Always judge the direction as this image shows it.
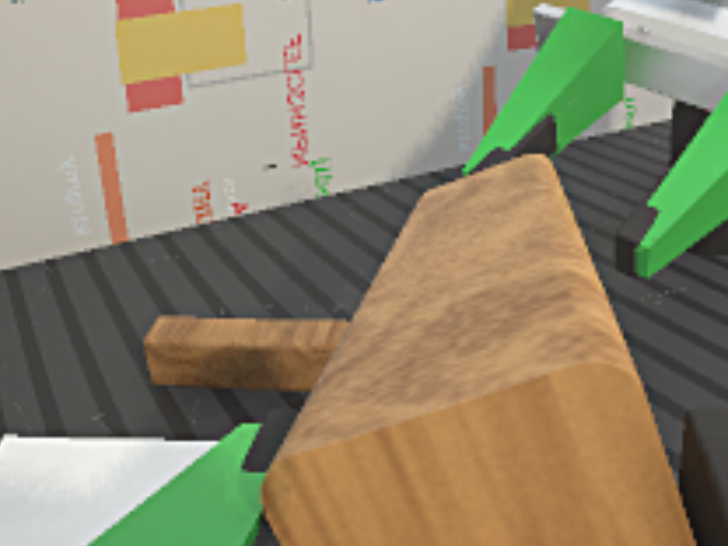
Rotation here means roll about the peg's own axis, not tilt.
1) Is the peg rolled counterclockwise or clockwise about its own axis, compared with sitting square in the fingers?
counterclockwise
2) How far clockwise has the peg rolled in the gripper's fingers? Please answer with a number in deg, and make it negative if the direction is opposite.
-20
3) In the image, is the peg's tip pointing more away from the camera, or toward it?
away
